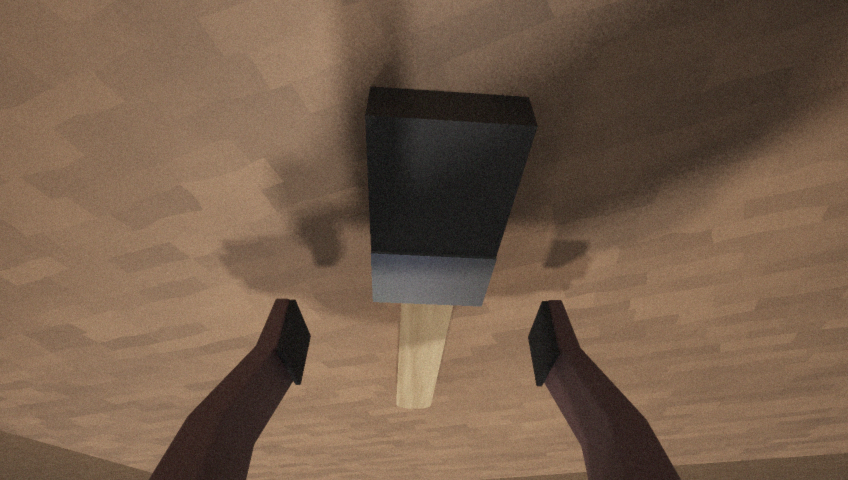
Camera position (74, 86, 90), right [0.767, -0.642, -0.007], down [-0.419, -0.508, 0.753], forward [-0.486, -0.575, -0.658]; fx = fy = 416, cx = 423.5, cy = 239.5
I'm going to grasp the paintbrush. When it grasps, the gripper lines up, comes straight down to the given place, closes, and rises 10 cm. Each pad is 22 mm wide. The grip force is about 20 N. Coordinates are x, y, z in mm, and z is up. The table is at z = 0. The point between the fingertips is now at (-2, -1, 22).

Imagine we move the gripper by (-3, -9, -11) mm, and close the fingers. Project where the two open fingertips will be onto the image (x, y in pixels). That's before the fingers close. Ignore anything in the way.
(325, 303) and (533, 304)

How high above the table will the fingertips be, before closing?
10 mm

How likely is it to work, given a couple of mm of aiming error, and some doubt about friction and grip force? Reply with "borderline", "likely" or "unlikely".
likely

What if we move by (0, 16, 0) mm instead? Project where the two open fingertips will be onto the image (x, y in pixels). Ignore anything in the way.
(261, 296) and (507, 298)
